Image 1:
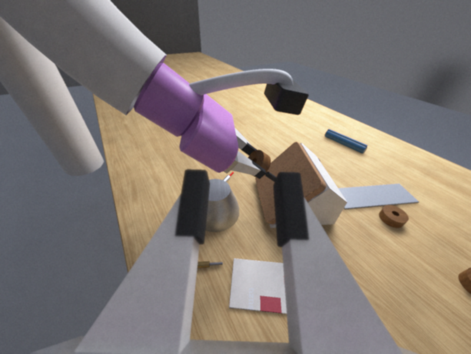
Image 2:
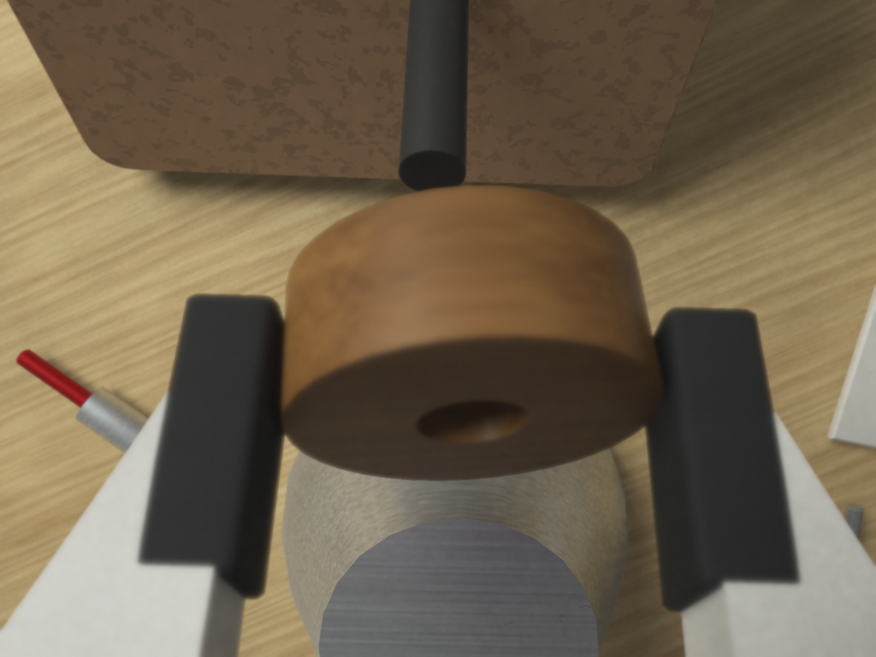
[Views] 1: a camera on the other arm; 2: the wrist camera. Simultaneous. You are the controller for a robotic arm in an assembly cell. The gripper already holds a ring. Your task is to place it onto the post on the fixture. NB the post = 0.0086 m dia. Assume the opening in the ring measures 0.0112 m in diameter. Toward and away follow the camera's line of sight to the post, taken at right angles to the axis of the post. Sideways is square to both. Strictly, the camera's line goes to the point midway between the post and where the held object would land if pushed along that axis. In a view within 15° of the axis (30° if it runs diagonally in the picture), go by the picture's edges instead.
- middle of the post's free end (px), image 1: (267, 173)
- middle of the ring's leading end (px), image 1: (261, 165)
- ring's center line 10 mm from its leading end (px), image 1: (256, 162)
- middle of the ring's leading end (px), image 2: (461, 292)
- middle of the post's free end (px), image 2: (432, 172)
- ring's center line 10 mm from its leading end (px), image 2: (468, 377)
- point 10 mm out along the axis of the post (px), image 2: (429, 238)
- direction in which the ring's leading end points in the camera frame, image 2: [-0.06, -0.88, 0.47]
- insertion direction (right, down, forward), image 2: [0.03, -0.88, 0.48]
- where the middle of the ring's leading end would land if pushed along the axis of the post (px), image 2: (464, 137)
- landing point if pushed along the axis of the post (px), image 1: (271, 172)

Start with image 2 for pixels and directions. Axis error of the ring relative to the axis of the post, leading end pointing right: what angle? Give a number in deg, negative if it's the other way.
-5

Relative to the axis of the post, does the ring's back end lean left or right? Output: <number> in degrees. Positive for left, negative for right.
-5

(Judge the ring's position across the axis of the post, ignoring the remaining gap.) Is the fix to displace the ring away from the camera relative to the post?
Yes

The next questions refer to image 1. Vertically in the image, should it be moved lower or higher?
Lower

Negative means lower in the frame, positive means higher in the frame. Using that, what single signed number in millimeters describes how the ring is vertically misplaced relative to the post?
+5 mm

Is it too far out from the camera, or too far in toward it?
Too far in toward the camera, 6 mm.

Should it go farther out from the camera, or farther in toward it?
Farther out from the camera, 6 mm.
